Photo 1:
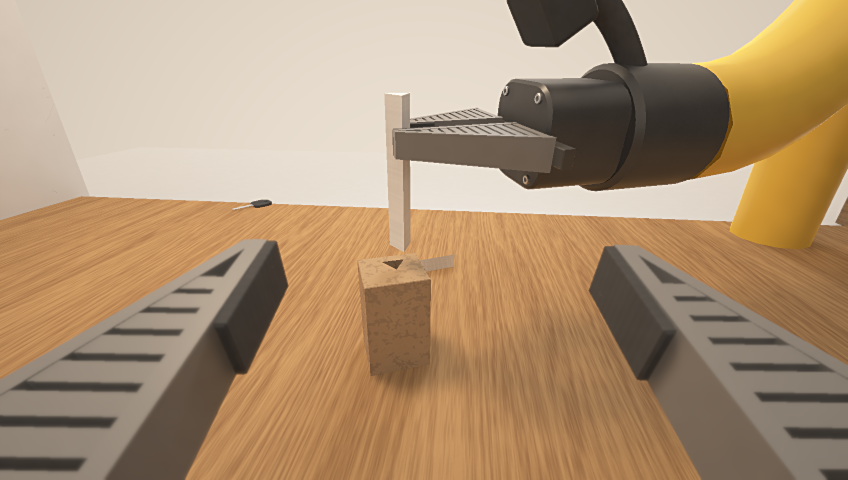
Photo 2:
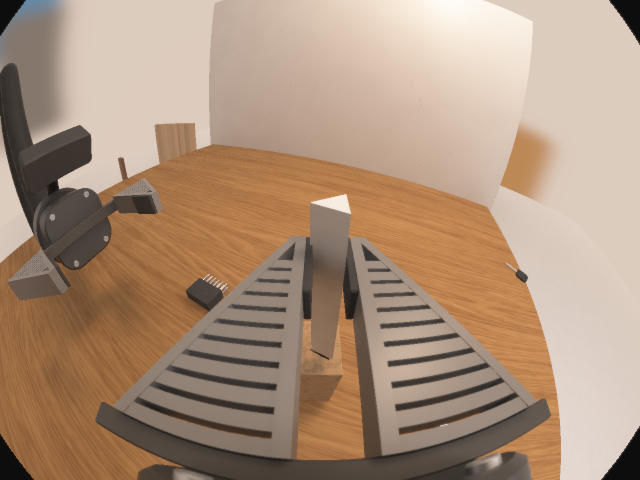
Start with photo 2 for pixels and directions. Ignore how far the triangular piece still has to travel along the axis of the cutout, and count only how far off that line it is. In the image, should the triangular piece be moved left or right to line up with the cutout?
Left
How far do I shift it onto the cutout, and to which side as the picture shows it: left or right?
1 mm to the left
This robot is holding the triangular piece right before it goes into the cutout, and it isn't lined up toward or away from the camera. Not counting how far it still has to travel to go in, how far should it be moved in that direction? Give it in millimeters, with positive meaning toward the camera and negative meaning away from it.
-5 mm
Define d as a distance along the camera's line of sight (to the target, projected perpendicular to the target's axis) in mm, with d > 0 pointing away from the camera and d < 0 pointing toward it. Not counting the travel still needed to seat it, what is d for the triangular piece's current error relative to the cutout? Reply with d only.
-5
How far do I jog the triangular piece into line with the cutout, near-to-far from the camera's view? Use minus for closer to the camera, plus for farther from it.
+5 mm
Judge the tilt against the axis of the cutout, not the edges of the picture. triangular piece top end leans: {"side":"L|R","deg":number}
{"side":"L","deg":4.4}
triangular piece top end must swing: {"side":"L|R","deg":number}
{"side":"R","deg":4.4}
